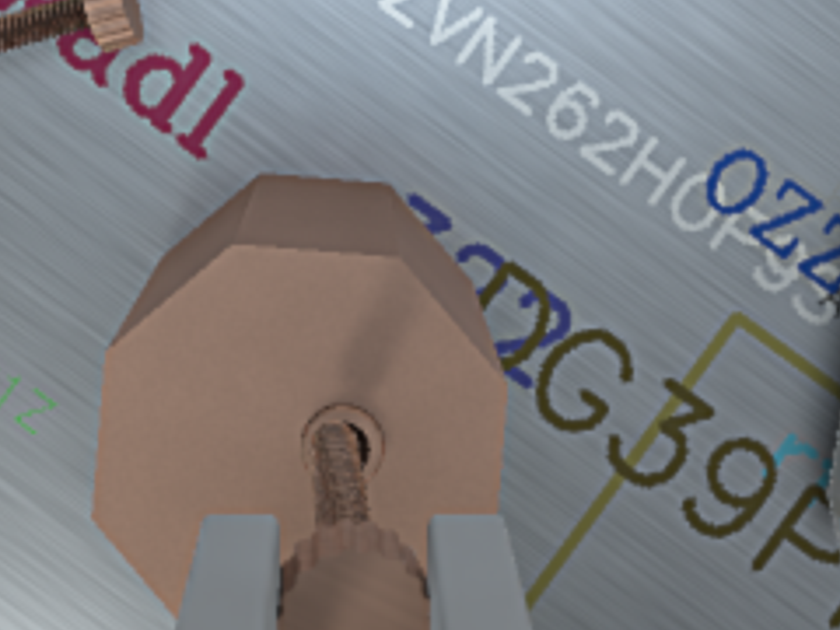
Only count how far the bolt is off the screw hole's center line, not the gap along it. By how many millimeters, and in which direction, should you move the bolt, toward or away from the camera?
2.1 mm away from the camera

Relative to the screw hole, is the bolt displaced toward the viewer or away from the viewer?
Toward the viewer

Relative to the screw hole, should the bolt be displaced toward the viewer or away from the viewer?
Away from the viewer

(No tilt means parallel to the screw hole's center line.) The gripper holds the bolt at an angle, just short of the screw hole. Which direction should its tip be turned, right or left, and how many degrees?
Right, 4 degrees

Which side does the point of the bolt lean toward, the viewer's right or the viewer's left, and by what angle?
The viewer's left, 4°

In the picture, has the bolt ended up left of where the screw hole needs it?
Yes

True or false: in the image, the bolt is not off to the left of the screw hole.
False

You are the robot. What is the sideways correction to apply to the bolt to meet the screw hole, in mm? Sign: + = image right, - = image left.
+1.1 mm
